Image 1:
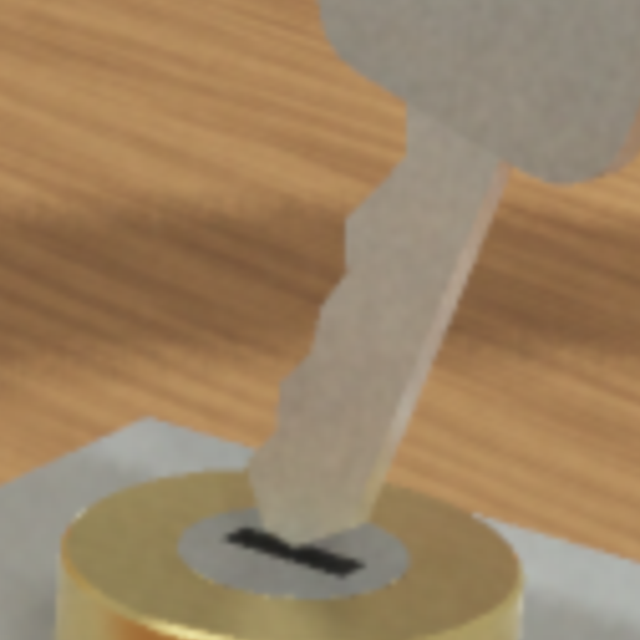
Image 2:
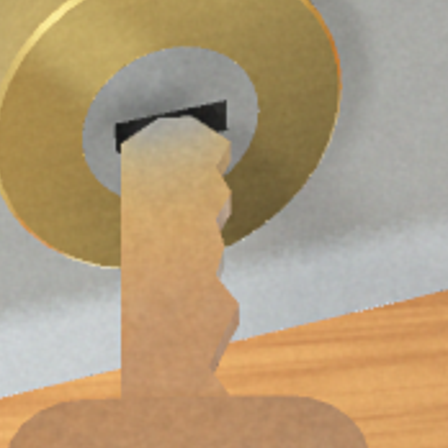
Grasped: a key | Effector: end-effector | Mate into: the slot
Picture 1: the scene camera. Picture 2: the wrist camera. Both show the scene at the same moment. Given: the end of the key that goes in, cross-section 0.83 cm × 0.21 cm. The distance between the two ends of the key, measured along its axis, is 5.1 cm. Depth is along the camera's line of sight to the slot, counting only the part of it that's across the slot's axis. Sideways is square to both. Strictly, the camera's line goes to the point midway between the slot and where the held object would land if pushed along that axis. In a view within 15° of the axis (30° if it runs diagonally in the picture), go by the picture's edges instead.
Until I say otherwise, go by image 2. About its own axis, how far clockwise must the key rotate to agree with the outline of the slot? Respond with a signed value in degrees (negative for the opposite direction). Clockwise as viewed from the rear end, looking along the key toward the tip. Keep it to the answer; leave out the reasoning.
-2
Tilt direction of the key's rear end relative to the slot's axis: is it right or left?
left
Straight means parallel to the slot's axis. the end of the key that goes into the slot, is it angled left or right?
right
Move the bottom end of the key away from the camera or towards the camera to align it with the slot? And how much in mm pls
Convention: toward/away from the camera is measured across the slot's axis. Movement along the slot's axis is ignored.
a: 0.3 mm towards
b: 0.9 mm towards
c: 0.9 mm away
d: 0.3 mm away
c
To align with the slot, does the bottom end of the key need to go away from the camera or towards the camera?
away
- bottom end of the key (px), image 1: (287, 533)
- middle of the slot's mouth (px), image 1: (293, 552)
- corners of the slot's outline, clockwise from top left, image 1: (219, 540), (245, 526), (368, 564), (343, 578)
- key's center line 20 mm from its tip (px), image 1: (403, 248)
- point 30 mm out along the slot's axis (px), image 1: (331, 83)
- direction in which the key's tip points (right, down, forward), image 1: [-0.36, 0.90, 0.25]
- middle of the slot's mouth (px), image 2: (171, 126)
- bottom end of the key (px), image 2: (175, 127)
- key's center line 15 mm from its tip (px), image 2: (180, 264)
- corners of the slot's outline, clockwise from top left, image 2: (113, 123), (225, 99), (227, 130), (116, 154)
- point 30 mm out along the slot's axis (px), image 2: (303, 375)
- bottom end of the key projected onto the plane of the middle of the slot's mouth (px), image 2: (170, 117)
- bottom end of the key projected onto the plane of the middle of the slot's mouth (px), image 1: (286, 557)
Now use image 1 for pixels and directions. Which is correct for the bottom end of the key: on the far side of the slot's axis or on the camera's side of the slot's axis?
camera's side
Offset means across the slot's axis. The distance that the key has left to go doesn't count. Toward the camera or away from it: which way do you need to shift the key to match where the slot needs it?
Away
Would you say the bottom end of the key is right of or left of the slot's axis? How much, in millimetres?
left, 0.5 mm
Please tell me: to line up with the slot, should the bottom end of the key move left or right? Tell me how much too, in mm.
right, 0.5 mm
